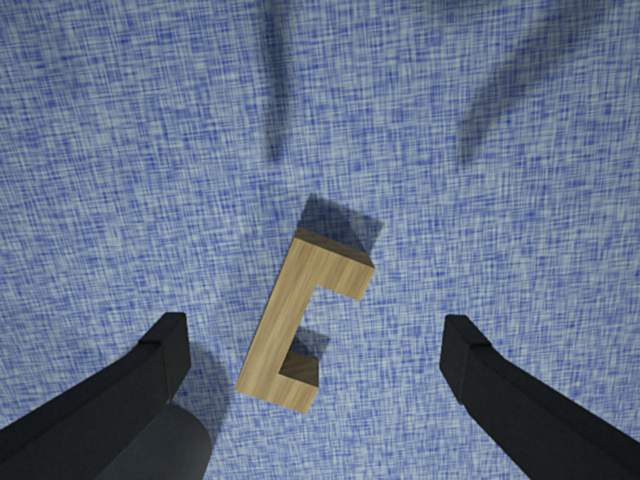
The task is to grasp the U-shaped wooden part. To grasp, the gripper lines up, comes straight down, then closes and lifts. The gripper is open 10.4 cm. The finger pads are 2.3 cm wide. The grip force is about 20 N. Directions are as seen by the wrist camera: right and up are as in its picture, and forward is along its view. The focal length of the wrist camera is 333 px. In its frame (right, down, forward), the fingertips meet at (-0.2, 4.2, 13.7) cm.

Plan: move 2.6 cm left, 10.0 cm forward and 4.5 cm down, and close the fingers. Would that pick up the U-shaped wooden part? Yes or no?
Yes
